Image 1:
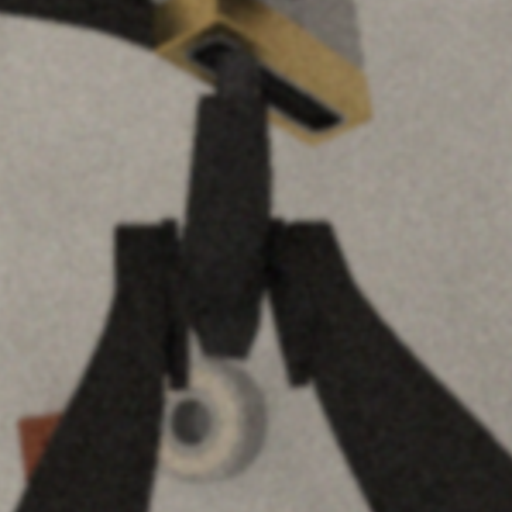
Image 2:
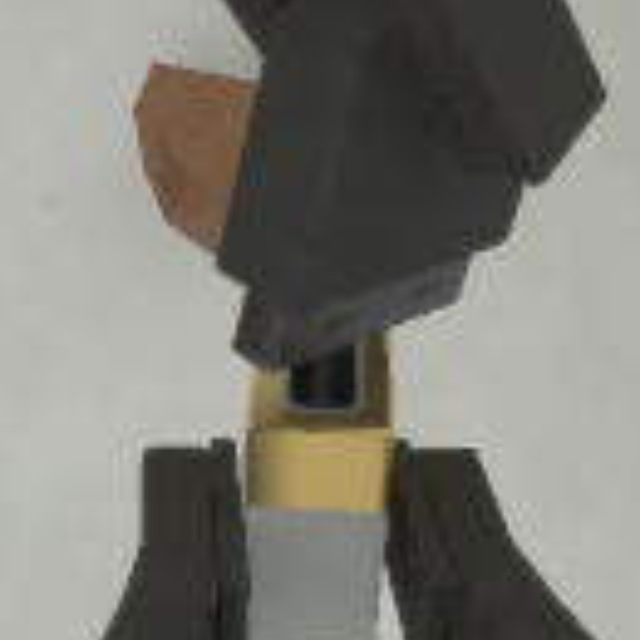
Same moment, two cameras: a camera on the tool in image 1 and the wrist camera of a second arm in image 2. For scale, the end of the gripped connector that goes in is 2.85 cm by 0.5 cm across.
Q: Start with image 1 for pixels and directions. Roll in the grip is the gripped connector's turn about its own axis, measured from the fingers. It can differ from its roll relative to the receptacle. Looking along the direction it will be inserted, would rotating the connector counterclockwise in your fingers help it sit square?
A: No
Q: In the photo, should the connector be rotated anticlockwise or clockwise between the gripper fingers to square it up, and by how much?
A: It should be rotated 8.9° clockwise between the fingers.
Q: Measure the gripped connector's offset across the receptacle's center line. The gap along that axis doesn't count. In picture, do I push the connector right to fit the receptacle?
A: Yes
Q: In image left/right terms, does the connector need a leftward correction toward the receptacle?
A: No
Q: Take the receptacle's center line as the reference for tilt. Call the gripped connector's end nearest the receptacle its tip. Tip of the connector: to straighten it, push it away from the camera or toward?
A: Away
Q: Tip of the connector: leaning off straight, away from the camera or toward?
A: Toward
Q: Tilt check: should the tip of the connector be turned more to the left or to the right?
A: left
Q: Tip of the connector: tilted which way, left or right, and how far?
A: 9.5° to the right
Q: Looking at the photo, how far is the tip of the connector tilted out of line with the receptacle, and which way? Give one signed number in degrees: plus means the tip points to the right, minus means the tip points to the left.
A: 9.5°
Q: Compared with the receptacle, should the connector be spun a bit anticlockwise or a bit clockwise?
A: anticlockwise
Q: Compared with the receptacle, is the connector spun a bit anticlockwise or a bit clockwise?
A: clockwise
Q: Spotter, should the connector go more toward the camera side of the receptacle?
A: No
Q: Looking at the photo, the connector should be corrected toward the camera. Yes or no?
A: No
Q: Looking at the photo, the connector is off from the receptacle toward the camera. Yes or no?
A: Yes
